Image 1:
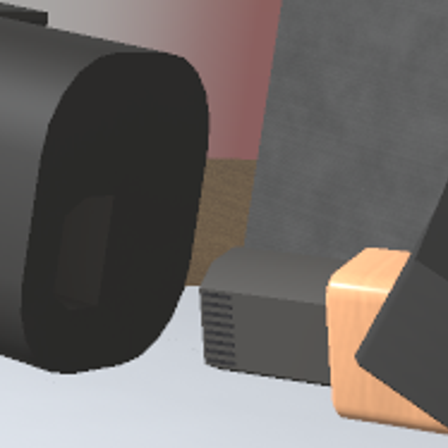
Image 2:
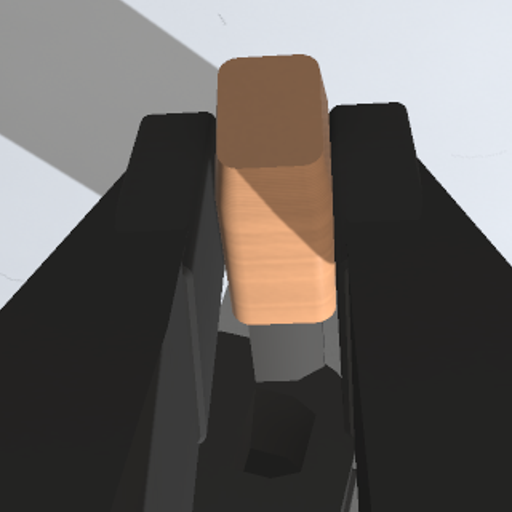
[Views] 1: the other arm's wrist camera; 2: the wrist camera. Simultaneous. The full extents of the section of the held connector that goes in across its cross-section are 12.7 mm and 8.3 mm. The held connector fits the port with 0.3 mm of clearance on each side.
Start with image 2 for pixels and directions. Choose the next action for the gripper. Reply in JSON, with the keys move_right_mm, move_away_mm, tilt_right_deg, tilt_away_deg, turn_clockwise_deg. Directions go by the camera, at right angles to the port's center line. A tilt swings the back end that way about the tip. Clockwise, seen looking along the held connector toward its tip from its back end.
{"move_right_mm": -0.3, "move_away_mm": -2.1, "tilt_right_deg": 6, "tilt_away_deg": 6, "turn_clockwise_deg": 14}

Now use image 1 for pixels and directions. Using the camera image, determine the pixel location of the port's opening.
(82, 253)

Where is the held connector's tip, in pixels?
(218, 312)

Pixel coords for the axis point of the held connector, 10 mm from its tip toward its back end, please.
(301, 324)

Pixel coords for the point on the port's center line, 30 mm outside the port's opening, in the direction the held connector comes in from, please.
(304, 318)

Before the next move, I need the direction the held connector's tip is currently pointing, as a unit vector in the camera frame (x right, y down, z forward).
[-0.85, -0.05, 0.53]

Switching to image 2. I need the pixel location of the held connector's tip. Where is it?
(289, 336)

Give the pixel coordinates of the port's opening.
(275, 434)

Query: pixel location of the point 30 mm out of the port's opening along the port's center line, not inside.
(291, 296)

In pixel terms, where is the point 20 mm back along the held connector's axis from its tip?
(281, 244)

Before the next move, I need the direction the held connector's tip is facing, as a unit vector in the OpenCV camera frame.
[0.11, 0.59, 0.80]

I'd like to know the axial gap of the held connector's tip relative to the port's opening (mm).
19.3

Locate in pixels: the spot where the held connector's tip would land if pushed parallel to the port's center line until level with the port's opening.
(279, 421)

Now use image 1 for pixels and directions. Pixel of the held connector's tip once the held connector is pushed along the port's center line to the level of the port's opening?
(79, 271)
